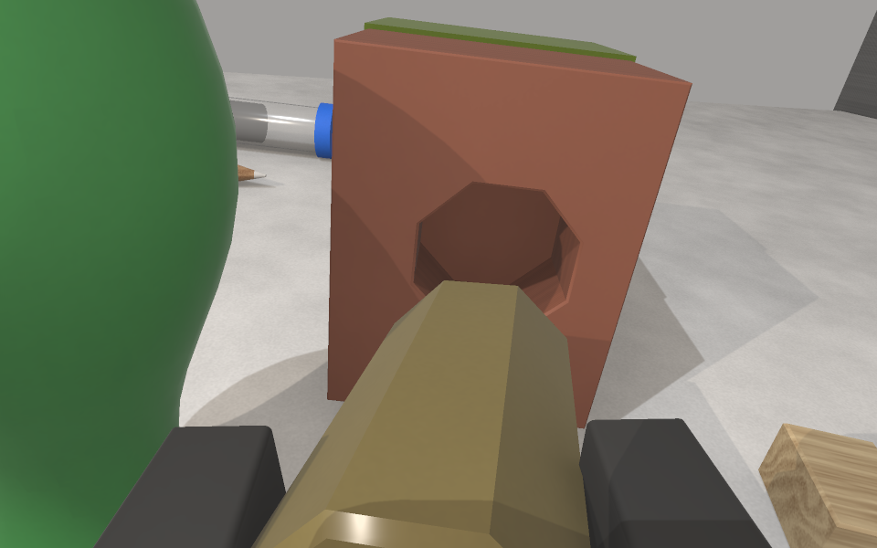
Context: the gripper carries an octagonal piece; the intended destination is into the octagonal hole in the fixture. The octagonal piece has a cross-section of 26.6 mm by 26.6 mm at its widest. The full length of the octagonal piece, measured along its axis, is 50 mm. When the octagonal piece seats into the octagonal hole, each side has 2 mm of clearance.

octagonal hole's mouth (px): (494, 264)
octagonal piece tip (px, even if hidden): (477, 359)
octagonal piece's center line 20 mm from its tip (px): (460, 433)
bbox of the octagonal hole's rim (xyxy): [414, 185, 578, 332]
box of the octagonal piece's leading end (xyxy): [403, 286, 557, 427]
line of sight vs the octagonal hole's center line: 26.2°
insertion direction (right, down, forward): [0.04, -0.45, 0.89]
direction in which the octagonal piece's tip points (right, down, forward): [0.18, -0.31, 0.93]
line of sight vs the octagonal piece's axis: 27.8°
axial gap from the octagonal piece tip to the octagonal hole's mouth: 23.5 mm
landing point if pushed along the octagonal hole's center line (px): (474, 288)
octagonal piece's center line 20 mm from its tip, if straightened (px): (482, 454)
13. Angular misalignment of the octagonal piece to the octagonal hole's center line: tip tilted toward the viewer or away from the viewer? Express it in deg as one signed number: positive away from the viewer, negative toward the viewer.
9.5
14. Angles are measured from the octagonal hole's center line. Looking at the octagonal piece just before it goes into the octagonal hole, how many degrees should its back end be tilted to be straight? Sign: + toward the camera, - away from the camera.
-9.5°
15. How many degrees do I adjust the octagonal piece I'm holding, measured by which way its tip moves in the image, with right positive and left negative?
-6.9°
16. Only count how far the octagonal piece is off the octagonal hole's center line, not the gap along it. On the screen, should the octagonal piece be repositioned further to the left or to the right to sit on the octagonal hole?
It should be repositioned further to the right.
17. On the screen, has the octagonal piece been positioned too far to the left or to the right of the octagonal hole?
It has been positioned too far to the left.
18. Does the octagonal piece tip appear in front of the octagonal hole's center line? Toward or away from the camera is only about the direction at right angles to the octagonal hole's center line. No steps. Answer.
no
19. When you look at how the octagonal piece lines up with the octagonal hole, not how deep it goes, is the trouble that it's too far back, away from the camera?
Yes
